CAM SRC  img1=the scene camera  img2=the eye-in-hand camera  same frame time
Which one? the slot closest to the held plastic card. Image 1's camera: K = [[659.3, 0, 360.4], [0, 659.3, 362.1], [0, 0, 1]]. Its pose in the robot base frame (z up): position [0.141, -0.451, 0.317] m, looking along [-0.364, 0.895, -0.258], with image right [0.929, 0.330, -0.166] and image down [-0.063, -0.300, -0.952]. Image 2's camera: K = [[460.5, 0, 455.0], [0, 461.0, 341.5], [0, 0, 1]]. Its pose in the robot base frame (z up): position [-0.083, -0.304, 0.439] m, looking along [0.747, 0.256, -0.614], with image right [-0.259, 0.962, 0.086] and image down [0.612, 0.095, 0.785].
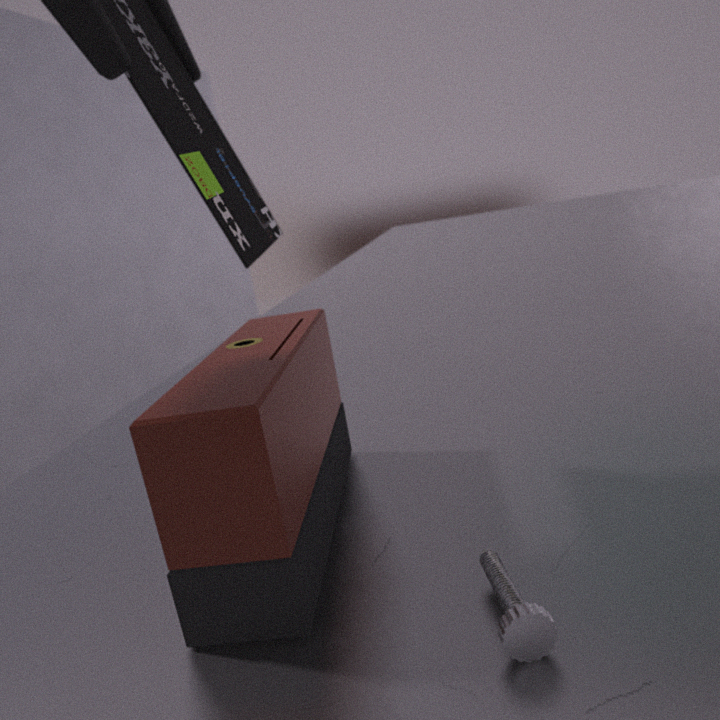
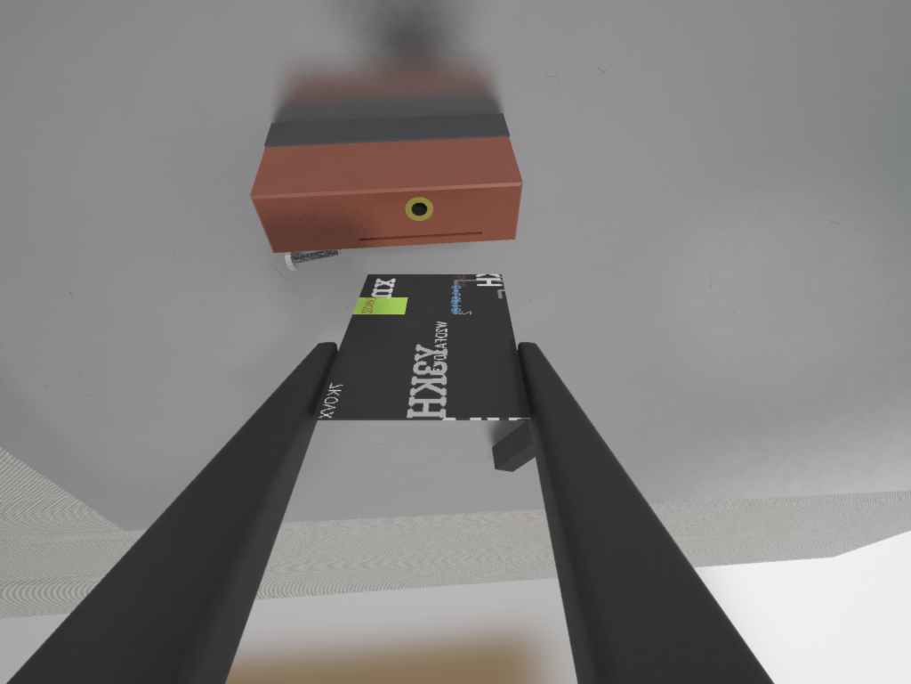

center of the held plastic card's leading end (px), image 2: x=434, y=275
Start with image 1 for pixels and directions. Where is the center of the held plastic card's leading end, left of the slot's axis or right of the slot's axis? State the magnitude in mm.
left, 1 mm
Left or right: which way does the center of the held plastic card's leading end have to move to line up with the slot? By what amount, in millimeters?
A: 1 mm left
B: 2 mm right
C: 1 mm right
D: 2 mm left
C
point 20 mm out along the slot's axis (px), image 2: x=423, y=267
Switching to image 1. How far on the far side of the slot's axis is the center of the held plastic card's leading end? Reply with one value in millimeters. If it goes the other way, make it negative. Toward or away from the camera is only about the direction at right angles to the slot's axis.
5
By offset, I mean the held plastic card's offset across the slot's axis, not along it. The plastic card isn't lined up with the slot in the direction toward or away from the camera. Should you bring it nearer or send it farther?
Nearer
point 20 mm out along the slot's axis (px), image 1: x=275, y=273
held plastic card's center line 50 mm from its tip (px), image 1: x=175, y=97
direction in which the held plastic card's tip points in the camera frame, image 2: [0.00, -0.54, 0.84]
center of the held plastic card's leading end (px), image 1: x=267, y=249
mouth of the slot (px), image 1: x=288, y=336
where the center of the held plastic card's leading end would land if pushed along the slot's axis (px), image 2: x=431, y=231
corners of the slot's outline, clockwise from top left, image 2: x=361, y=238, x=479, y=231, x=479, y=234, x=362, y=240
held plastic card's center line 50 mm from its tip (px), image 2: x=428, y=341
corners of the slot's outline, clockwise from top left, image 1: x=300, y=319, x=303, y=318, x=273, y=358, x=268, y=359
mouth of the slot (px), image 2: x=421, y=236
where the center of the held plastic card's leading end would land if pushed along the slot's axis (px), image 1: x=284, y=334
